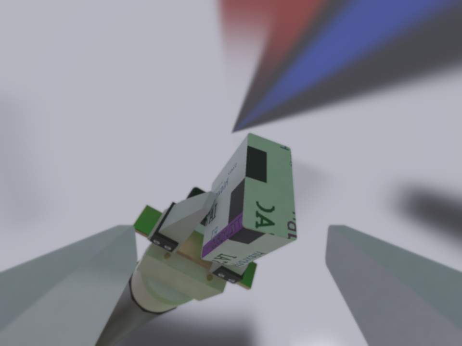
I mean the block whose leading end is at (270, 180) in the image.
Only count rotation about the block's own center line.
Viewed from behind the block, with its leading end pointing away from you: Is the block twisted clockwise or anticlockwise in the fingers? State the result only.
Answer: clockwise
